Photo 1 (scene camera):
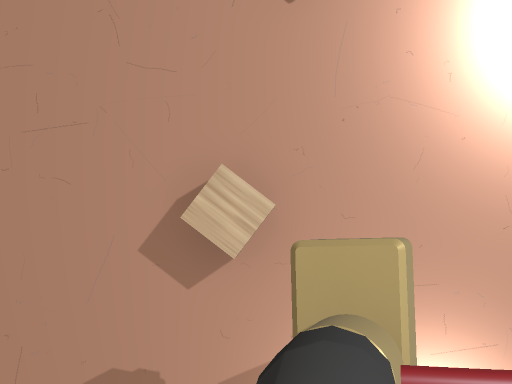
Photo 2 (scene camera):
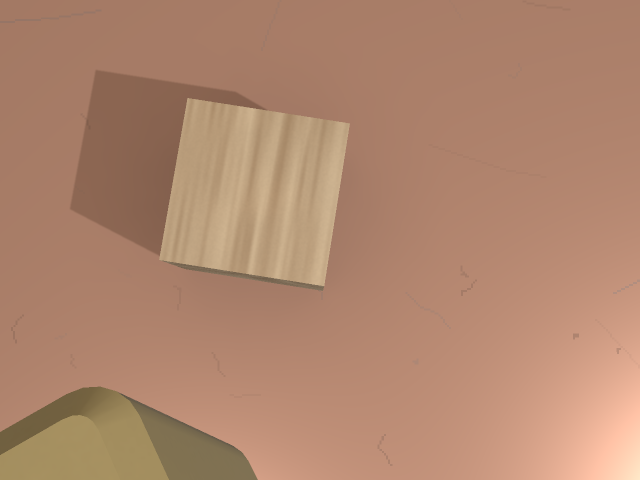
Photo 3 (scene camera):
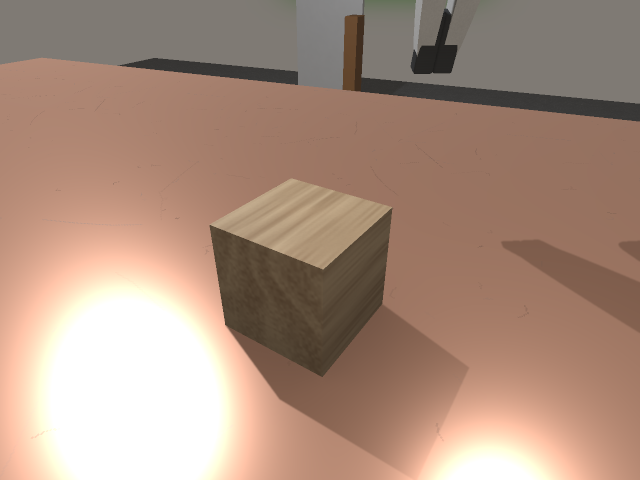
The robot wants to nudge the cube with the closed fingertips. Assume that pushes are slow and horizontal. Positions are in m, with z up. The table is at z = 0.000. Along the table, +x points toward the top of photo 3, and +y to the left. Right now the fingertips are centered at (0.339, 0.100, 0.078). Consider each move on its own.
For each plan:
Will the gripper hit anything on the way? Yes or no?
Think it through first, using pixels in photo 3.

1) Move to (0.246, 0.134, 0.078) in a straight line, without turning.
Path of the gripper's tip: (430, 70) to (395, 120)
Height above the table: 0.078 m to 0.078 m
Nothing is in the way.
Answer: No

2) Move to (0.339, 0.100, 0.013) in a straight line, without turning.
Path of the gripper's tip: (430, 70) to (415, 180)
Height above the table: 0.078 m to 0.013 m
Nothing is in the way.
Answer: No
